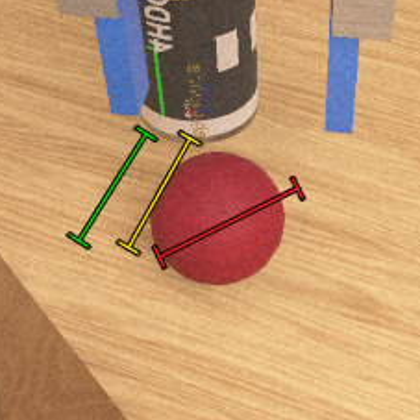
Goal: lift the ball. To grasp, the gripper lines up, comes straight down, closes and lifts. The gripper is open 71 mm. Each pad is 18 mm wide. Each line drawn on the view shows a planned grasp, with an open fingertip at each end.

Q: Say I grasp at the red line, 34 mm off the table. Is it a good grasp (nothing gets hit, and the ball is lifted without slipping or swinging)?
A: Yes.
